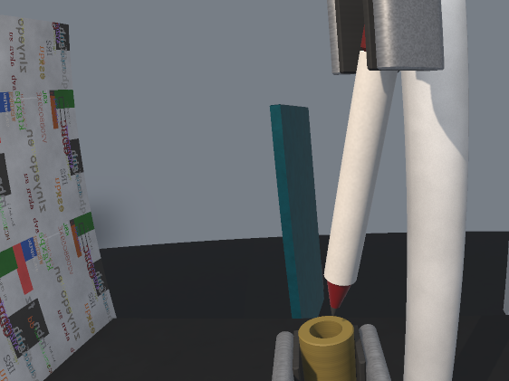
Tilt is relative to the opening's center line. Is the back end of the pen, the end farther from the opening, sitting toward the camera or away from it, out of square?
Toward the camera
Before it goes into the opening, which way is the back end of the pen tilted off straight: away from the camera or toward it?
The back end is tilted 9° toward the camera.
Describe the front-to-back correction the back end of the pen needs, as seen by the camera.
Leaning away from the camera
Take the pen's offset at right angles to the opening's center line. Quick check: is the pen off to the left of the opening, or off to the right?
It's off to the right.
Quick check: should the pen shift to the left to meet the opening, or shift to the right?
It should shift to the left.
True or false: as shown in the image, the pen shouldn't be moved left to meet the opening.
False
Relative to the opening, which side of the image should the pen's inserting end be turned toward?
Right
